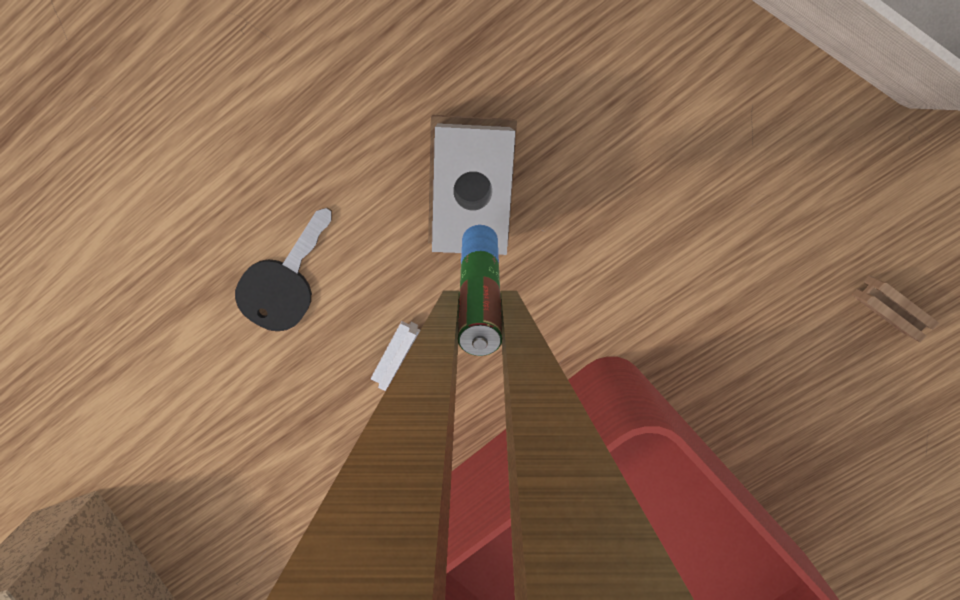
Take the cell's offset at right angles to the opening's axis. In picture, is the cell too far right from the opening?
Yes
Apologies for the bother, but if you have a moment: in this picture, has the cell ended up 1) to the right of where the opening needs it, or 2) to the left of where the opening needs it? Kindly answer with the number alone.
1
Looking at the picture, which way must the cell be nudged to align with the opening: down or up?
Up
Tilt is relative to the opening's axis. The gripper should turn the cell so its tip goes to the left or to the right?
So the tip goes to the left.
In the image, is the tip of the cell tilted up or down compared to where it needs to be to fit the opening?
up
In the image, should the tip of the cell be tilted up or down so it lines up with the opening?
down
